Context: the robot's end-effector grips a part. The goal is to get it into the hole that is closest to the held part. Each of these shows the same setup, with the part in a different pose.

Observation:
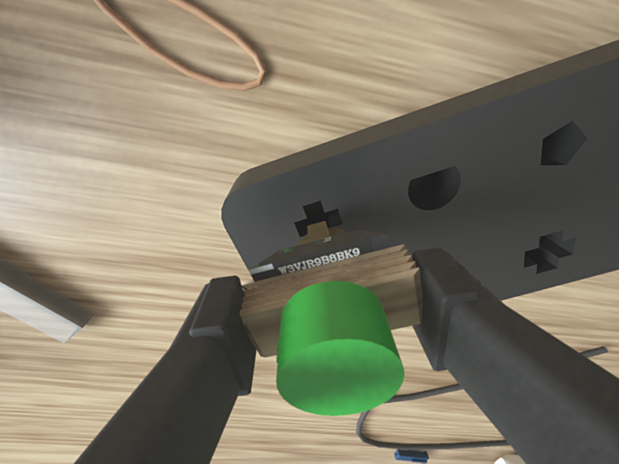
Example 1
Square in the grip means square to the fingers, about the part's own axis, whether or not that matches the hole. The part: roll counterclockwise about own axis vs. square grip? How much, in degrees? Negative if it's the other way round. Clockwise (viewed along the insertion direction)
9
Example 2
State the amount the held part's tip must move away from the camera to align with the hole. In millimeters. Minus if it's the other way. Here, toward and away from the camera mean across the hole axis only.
-2.7
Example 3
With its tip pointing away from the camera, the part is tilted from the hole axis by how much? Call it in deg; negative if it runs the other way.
0
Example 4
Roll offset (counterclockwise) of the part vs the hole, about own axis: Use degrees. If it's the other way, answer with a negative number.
-2
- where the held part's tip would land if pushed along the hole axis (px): (320, 229)

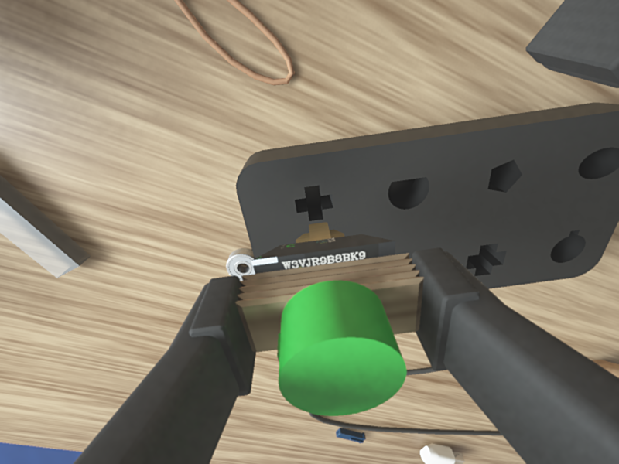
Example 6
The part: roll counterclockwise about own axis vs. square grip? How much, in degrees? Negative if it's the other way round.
0
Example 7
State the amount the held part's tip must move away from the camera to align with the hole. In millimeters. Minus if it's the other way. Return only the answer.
0.0
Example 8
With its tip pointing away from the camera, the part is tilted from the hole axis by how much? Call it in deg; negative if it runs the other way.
0
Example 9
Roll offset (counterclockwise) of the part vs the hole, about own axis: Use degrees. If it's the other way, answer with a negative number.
0
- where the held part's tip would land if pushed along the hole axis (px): (314, 203)
